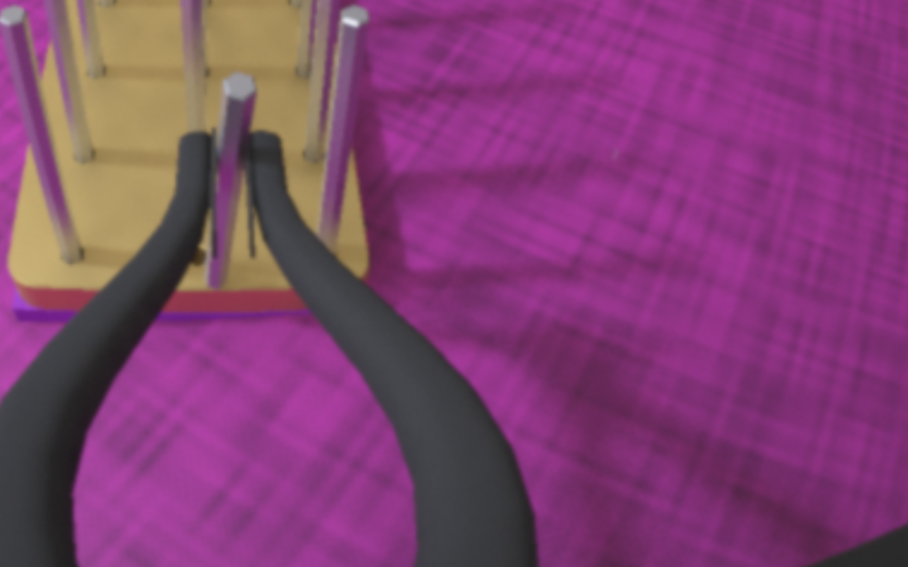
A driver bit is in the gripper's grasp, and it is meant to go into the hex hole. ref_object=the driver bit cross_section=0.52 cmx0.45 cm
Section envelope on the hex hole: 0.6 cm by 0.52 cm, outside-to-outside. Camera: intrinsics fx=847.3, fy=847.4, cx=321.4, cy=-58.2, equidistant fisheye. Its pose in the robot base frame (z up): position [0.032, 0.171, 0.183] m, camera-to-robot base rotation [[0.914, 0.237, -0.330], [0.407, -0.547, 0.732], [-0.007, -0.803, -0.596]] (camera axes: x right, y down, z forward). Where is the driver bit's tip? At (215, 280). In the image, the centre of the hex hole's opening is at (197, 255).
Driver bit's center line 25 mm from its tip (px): (220, 237)
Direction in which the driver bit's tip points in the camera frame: [-0.15, 0.68, 0.71]
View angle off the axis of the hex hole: 33°
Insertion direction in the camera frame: [-0.07, 0.81, 0.59]
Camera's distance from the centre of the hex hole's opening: 20.1 cm
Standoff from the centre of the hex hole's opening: 0.6 mm
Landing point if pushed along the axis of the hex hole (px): (215, 281)
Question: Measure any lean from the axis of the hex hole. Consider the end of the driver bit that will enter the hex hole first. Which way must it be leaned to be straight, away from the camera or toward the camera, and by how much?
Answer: Toward the camera, 10°
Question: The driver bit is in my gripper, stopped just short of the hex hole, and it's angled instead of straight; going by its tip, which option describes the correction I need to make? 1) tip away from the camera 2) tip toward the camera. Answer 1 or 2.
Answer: 2
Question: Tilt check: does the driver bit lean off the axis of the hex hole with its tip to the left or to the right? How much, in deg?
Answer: Left, 3°
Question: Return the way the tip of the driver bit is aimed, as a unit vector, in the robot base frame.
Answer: [-0.21, 0.09, -0.97]
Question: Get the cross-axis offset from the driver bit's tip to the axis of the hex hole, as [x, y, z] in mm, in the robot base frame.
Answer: [-6.9, 4.3, 0.3]
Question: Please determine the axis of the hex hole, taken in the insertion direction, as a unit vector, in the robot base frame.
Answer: [-0.07, -0.04, -1.00]
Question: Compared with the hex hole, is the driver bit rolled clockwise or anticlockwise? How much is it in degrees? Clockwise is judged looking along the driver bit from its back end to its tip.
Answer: Hard to tell from this view: somewhere between 6° anticlockwise and 37° anticlockwise. A closer look or another angle would help.
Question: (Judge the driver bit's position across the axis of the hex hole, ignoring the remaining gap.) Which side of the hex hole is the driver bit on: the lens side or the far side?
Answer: the lens side
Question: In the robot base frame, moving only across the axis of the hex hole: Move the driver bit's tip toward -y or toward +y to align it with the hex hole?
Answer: +y
